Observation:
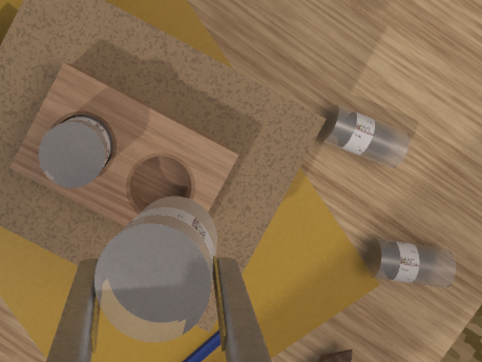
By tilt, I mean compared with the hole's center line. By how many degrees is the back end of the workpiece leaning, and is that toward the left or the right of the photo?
8°, toward the left.
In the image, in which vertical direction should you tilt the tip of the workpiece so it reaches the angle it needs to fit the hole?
Up
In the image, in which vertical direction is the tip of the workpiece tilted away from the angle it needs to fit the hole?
Down
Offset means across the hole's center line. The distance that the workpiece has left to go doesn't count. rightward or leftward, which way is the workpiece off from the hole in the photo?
rightward
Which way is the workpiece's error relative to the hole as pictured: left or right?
Right
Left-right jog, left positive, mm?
4 mm
